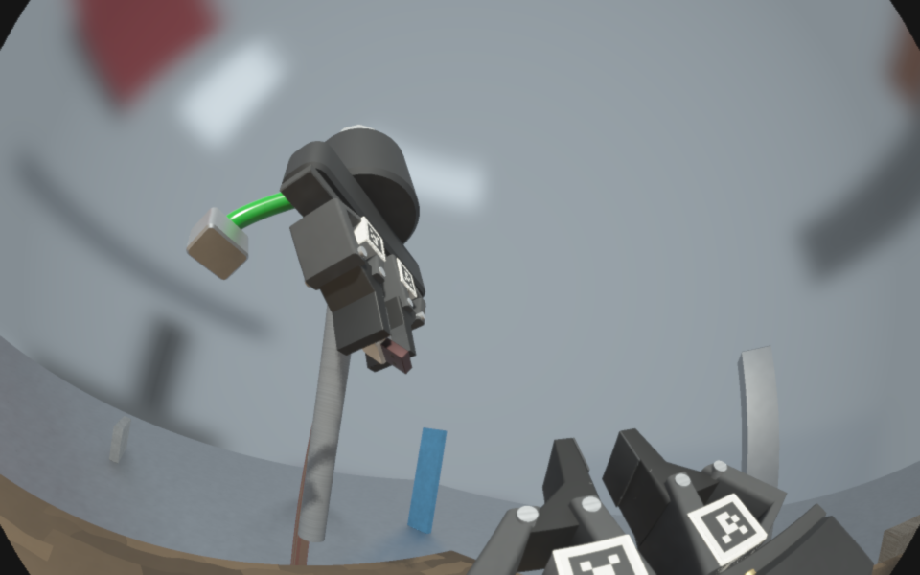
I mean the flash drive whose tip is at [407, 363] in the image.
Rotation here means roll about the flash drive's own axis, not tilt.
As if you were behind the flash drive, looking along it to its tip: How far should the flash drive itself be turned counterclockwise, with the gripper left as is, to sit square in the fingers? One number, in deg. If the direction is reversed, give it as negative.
-22

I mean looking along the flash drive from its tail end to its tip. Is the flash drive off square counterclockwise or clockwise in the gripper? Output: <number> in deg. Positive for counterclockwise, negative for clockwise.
22
